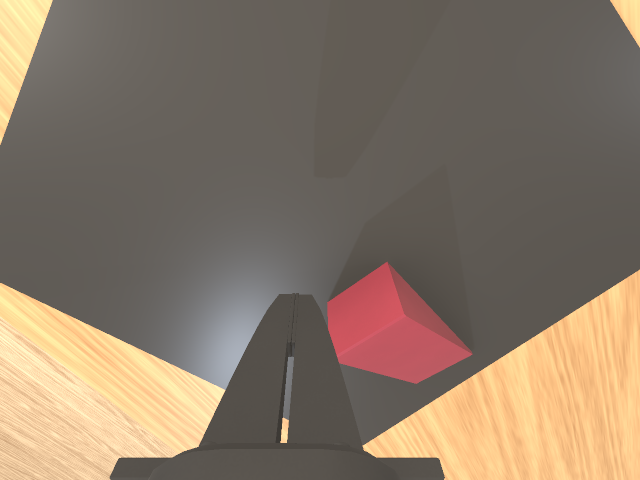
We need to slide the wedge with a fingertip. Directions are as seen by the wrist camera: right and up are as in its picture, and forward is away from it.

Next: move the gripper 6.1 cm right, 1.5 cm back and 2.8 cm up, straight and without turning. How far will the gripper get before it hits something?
All the way

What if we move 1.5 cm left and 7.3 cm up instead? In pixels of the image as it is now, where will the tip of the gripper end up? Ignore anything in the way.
[266, 157]
